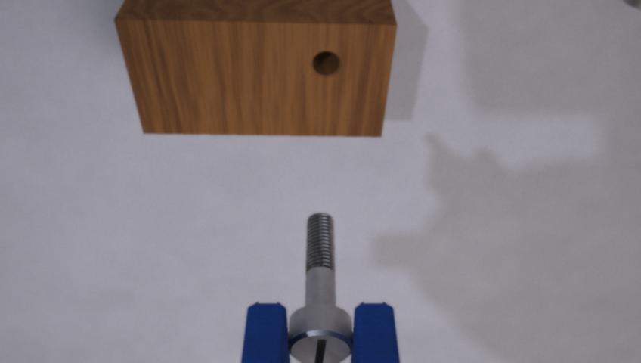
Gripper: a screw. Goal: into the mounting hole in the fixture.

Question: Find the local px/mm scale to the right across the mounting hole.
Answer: 4.9
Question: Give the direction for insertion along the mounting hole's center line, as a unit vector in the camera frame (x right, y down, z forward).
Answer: [-0.01, -0.69, 0.72]
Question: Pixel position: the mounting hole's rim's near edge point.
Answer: [325, 52]
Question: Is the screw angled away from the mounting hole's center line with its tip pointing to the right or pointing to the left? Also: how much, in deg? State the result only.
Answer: Right, 1°
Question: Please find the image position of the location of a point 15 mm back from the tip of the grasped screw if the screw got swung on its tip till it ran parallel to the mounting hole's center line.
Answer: [322, 311]
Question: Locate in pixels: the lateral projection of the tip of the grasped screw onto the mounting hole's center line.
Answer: [332, 220]
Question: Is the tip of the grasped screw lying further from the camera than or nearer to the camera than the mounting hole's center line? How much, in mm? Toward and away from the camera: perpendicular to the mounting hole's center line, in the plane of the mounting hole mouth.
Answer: 0 mm
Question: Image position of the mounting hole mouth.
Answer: [326, 64]
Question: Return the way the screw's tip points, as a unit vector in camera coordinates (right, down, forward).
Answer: [0.00, -0.67, 0.75]
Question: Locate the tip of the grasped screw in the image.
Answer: [320, 221]
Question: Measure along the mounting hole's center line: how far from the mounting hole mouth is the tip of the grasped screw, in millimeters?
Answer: 42 mm
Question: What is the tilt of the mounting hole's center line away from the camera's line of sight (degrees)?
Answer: 31°
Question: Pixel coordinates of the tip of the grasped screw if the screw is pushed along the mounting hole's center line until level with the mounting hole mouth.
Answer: [317, 65]
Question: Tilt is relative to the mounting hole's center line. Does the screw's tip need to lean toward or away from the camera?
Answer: It needs to lean toward the camera.
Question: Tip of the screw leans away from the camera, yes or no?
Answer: Yes
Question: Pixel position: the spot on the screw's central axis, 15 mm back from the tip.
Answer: [320, 308]
